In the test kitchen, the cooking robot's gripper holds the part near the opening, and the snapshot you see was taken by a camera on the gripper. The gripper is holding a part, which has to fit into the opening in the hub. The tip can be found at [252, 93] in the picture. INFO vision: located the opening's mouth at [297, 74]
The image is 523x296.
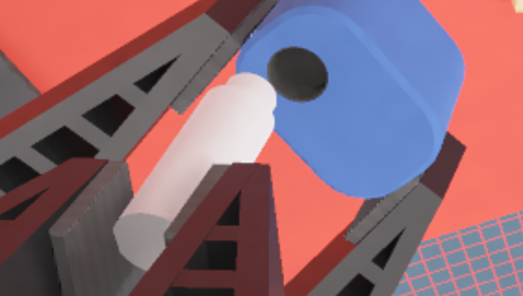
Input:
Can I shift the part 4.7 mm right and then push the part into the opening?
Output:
No. Tilt the part's tail end 7 degrees right and 11 degrees up in the image, pivoting on its tip. Then make that move, and push it straight in.
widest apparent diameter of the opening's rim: 59 px
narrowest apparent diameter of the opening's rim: 50 px
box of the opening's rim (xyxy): [268, 48, 326, 100]
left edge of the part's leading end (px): [227, 91]
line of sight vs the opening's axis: 27 degrees
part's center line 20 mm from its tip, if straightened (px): [205, 158]
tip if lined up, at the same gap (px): [286, 91]
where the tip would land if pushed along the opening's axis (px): [264, 76]
